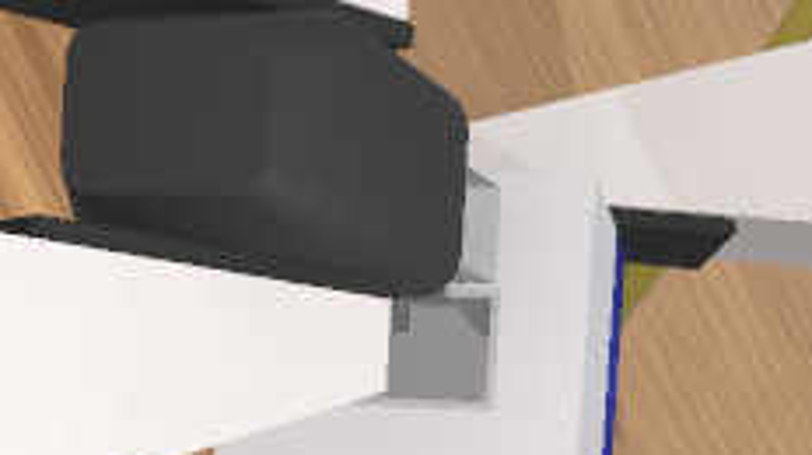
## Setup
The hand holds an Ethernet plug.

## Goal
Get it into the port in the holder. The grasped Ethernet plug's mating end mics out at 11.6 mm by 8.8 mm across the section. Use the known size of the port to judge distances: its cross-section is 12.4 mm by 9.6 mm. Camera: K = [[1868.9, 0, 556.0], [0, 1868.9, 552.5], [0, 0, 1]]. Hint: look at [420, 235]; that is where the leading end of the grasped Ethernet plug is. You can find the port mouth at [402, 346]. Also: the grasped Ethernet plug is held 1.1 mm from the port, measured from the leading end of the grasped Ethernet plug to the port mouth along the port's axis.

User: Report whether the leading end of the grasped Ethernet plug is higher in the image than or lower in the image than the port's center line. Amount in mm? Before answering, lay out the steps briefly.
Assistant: Tip at [420, 235], port at [402, 346]
Gap along the axis ≈ 1.1 mm
Pushed straight in, it lands at [423, 238]
Its miss has a component of 107.3 px toward the top of the picture
Scale that way ≈ 13.99 px/mm
Offset = 107.3 / 13.99 = 7.7 mm
Answer: 7.7 mm higher
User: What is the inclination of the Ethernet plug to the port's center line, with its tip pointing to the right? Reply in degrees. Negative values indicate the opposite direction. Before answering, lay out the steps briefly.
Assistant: Tip at [420, 235]
30 mm back along its center line: [233, 141]
If it were straight, that would be at [312, 103]
The difference has a component of 80.0 px to the left
At about 17.9 px/mm, that's 80.0 / 17.9 = 4.5 mm
Its rear end leans asin(4.5 / 30) = 9° that way, so its tip points to the right
Answer: 9
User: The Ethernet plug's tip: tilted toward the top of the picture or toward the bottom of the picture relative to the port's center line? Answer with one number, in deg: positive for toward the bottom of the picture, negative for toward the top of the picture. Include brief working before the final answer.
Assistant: Tip at [420, 235]
30 mm back along its center line: [233, 141]
If it were straight, that would be at [312, 103]
The difference has a component of 32.6 px toward the bottom of the picture
At about 18.03 px/mm, that's 32.6 / 18.03 = 1.8 mm
Its rear end leans asin(1.8 / 30) = 3° that way, so its tip points toward the top of the picture
Answer: -3
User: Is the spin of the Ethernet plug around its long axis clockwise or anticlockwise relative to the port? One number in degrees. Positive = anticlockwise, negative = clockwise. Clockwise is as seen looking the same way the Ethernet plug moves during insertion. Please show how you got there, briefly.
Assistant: Across its tip, its midline runs from [416, 297] to [423, 172]
Matched to the port, that would run from [417, 297] to [423, 172]
So it's rolled about 0°
Answer: 0
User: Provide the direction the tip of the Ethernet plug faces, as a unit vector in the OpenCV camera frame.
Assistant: [0.27, 0.01, 0.96]
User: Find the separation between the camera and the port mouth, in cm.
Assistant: 13.3 cm
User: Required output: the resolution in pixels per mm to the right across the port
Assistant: 13.9
